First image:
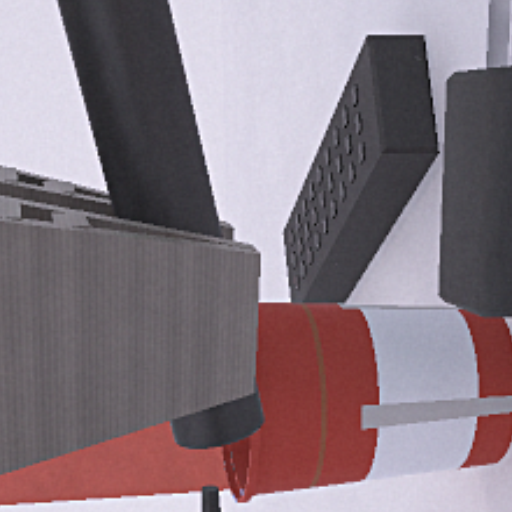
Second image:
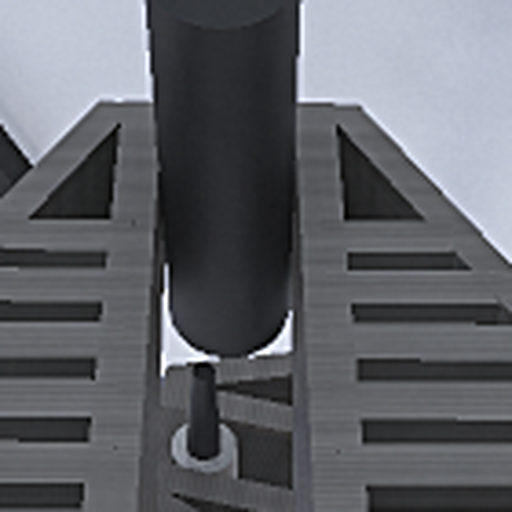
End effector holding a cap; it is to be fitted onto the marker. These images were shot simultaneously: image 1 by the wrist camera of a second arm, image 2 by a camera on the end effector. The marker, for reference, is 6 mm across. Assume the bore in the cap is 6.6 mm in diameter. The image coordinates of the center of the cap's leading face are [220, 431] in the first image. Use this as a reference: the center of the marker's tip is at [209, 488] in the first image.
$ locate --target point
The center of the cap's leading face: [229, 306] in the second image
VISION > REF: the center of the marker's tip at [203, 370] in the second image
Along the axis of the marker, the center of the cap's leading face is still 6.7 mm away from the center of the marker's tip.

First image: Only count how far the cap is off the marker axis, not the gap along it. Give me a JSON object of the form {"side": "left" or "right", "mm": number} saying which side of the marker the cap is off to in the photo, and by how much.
{"side": "right", "mm": 1.3}

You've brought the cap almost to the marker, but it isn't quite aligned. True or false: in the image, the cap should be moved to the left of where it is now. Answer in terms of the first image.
True

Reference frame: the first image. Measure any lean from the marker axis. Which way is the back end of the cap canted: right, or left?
It's canted left.

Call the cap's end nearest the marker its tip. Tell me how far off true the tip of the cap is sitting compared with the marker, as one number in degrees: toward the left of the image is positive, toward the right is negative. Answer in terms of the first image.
-11.2°

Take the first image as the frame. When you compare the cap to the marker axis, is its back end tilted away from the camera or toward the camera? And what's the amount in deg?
0.7° toward

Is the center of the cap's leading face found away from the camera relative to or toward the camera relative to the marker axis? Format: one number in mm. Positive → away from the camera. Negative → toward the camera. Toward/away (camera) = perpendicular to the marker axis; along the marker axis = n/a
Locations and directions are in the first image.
-1.8

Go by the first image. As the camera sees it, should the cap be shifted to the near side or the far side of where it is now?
the far side
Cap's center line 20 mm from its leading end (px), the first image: [170, 232]
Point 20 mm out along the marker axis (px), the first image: [201, 295]
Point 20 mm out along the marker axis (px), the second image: [202, 197]
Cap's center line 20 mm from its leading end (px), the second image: [226, 163]
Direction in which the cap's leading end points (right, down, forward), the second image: [0.00, 0.51, 0.86]
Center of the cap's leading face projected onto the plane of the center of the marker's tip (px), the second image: [228, 360]
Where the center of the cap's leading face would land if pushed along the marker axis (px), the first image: [222, 494]
